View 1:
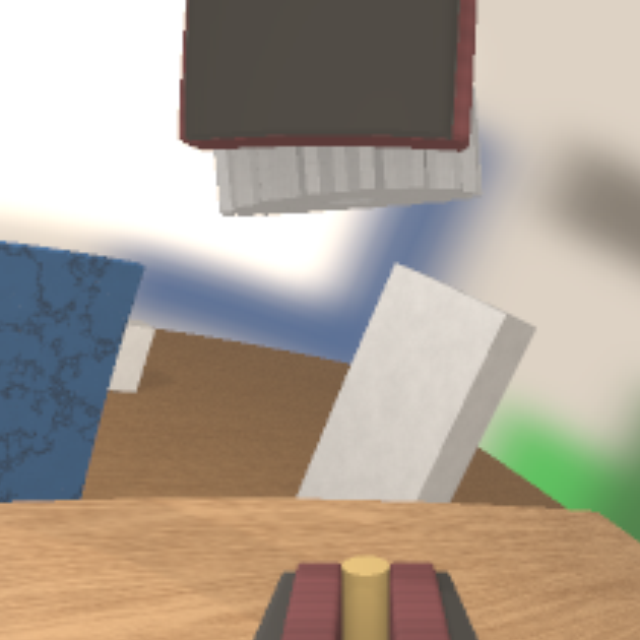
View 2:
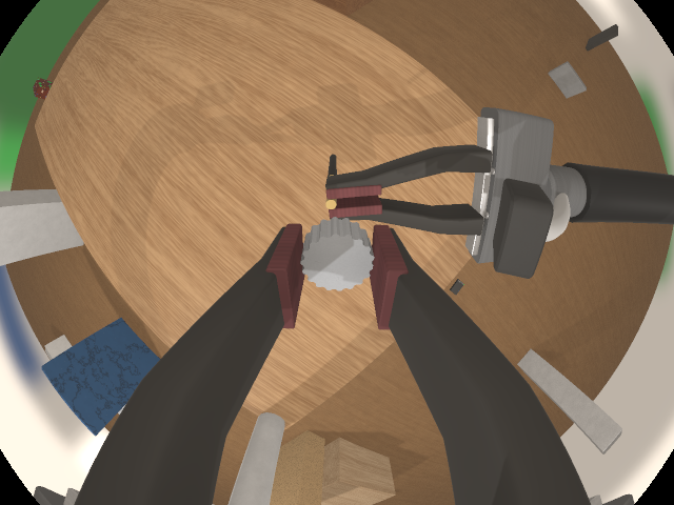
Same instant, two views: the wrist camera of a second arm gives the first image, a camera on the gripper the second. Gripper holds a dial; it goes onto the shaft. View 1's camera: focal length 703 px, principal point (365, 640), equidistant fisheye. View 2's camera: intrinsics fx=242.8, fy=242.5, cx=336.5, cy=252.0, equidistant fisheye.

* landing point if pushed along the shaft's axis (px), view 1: (353, 575)
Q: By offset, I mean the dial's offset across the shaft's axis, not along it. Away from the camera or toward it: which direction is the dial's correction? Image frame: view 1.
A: Away from the camera.
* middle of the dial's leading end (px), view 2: (336, 246)
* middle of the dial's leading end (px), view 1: (351, 201)
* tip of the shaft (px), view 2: (331, 204)
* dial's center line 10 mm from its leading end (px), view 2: (337, 259)
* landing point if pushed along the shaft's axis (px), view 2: (336, 206)
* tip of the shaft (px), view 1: (365, 565)
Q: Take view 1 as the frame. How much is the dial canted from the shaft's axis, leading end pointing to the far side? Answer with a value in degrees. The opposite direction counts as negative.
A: 1
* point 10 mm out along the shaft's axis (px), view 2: (330, 210)
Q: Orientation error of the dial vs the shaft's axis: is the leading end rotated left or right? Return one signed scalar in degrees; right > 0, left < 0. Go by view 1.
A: 4
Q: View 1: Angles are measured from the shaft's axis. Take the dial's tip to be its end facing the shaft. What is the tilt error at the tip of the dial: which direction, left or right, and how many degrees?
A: Right, 4°
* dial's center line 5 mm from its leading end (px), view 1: (347, 162)
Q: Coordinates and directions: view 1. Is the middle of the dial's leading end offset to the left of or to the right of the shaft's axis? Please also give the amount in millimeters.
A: left, 2 mm
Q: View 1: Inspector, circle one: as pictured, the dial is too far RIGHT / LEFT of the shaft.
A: Left
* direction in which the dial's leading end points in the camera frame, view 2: [-0.03, -0.60, 0.80]
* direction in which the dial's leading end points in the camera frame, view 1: [0.07, 0.85, 0.52]
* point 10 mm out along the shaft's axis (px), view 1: (365, 499)
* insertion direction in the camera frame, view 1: [0.00, 0.86, 0.51]
